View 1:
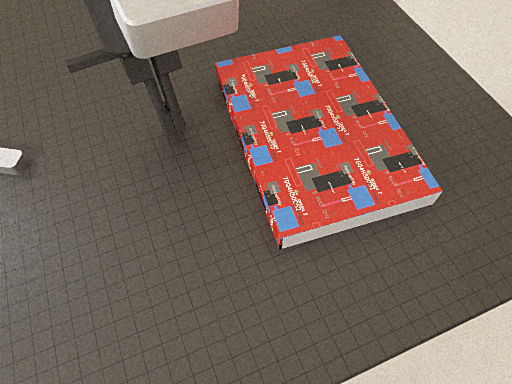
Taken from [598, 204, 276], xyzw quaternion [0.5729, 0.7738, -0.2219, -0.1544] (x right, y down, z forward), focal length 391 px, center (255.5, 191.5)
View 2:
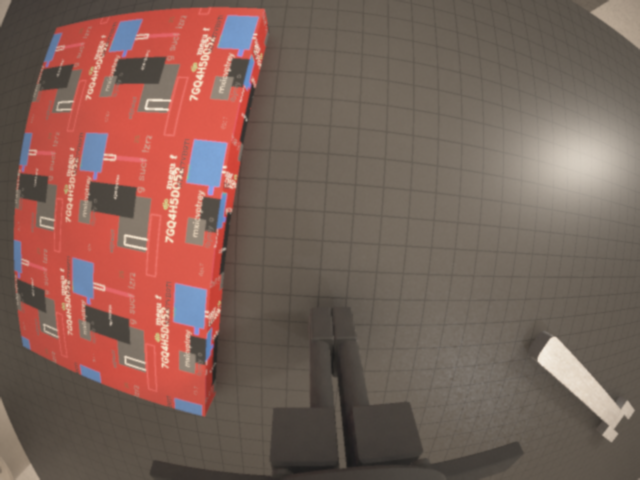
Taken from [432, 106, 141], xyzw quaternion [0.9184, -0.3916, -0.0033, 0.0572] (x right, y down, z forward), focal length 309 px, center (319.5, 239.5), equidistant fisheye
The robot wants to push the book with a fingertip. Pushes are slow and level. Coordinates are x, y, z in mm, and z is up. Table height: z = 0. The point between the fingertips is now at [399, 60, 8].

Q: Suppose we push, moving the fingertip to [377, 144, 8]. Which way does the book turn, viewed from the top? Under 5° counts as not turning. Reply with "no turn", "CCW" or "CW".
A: no turn

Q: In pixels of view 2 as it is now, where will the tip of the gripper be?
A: [168, 237]

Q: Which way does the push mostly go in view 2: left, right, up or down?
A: left

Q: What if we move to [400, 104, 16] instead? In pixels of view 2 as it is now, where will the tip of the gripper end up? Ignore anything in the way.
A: [258, 266]

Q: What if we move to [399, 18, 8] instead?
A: [388, 377]

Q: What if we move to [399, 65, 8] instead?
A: [322, 321]
